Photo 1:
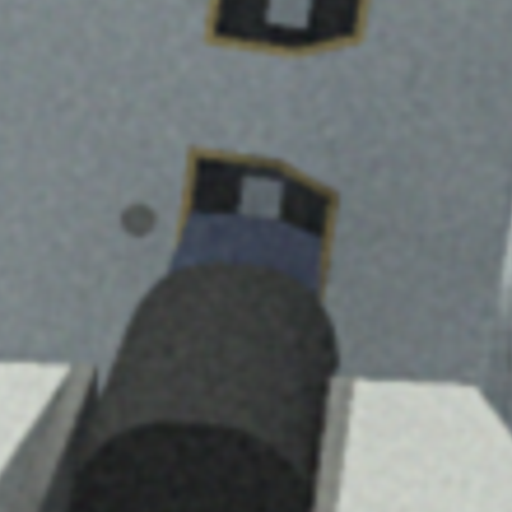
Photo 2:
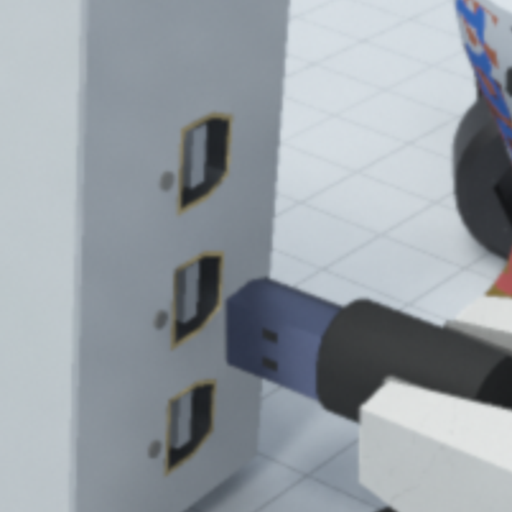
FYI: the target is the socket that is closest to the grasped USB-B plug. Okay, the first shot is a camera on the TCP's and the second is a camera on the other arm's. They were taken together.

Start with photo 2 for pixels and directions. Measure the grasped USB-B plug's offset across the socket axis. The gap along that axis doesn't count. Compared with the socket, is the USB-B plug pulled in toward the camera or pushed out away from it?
Pushed out
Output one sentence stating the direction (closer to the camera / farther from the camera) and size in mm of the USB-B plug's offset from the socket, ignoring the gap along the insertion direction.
The USB-B plug is 0.8 mm farther from the camera.
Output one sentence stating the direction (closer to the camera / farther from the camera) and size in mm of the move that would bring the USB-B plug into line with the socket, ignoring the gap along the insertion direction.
Move it 0.8 mm closer to the camera.
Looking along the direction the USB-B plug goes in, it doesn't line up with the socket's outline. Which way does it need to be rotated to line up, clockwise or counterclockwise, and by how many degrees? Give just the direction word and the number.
clockwise 7
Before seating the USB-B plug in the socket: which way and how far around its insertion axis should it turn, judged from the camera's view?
clockwise 7°
